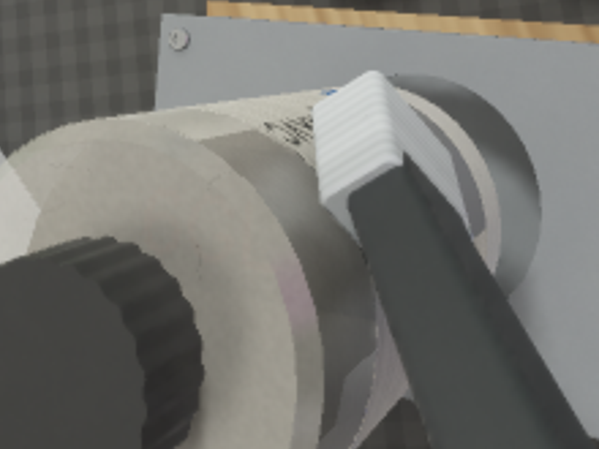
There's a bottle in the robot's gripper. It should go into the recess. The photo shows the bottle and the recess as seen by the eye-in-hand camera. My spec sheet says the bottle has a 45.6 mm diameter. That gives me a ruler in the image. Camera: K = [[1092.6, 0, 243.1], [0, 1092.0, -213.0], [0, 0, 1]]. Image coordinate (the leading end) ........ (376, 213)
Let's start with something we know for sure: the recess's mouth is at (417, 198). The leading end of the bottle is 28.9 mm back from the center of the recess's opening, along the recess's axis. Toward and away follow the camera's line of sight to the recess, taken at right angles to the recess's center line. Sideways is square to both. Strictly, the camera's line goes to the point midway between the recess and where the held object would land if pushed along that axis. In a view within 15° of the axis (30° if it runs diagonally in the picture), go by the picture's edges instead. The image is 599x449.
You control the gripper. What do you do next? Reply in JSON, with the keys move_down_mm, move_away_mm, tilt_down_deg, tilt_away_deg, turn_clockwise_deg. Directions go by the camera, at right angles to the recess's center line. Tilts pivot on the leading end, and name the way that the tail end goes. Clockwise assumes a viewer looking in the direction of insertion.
{"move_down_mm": 1.1, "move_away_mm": 0.0, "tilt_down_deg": 0, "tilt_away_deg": 0, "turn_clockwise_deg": 0}
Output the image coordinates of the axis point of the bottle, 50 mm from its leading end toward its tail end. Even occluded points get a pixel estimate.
(277, 264)
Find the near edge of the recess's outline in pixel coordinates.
(522, 142)
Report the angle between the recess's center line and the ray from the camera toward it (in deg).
16°
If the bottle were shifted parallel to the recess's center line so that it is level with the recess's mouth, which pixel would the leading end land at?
(415, 193)
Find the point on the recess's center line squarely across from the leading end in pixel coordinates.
(379, 219)
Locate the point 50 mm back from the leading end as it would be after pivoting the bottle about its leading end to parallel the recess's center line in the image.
(277, 264)
